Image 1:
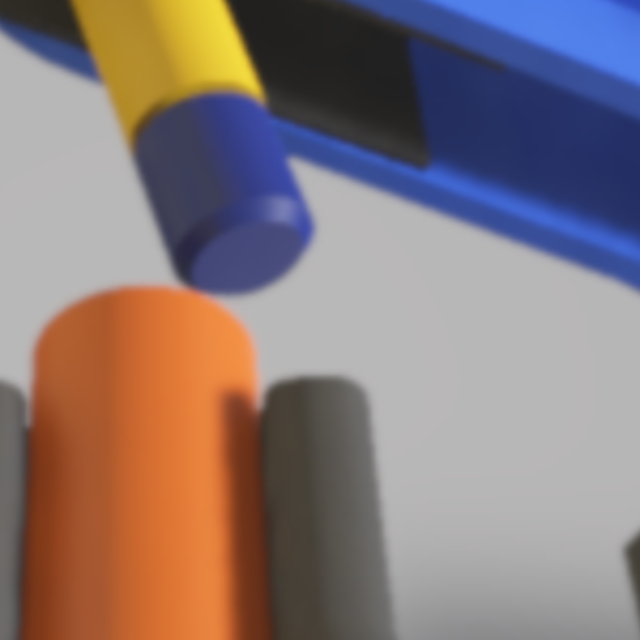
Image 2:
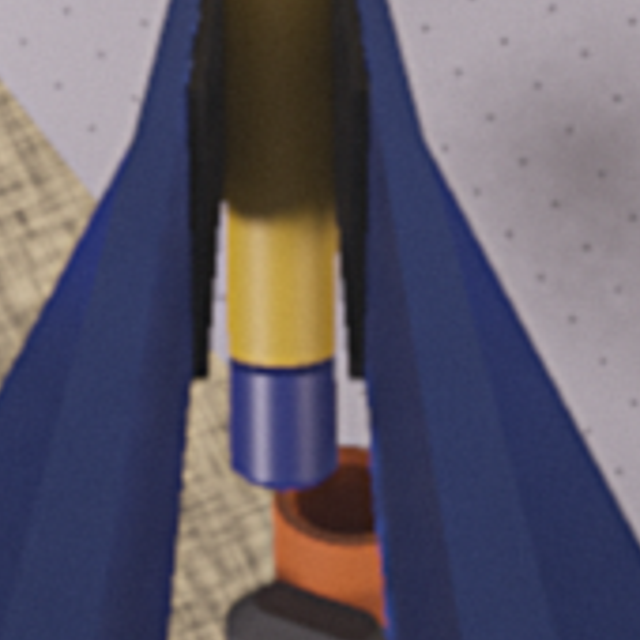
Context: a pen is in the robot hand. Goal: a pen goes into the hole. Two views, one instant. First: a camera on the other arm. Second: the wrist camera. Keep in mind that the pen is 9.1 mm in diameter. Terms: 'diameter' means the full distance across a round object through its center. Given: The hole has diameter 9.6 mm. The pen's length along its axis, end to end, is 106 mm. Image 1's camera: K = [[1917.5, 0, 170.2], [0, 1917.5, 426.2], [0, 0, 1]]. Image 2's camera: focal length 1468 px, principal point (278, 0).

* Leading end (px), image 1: (248, 260)
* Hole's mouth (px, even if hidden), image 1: (144, 365)
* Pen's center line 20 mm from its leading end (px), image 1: (156, 27)
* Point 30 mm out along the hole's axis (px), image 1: (141, 51)
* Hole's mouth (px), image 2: (348, 493)
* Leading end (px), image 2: (284, 473)
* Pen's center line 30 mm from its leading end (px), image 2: (279, 114)
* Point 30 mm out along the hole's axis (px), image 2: (355, 186)
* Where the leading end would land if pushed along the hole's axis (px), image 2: (283, 527)
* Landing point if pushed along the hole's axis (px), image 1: (252, 326)
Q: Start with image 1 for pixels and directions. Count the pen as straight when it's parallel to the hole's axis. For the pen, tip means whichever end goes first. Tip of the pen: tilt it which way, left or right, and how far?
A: 15° to the left
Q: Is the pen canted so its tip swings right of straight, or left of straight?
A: Right
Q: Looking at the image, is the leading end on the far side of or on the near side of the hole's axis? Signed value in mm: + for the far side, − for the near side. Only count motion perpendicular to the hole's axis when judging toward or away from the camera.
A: -3.0
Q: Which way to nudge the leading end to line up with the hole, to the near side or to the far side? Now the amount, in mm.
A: Far side, 3.0 mm
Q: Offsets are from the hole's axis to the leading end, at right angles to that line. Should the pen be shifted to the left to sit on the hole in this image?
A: Yes
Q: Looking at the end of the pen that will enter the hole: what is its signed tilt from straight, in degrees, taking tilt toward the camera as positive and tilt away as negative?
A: -9°
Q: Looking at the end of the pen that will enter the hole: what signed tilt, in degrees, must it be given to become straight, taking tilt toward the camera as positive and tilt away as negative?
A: 9°
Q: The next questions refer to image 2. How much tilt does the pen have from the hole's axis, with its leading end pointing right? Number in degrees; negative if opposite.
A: 1
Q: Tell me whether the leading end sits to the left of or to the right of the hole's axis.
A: Left
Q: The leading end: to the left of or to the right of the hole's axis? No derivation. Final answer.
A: Left
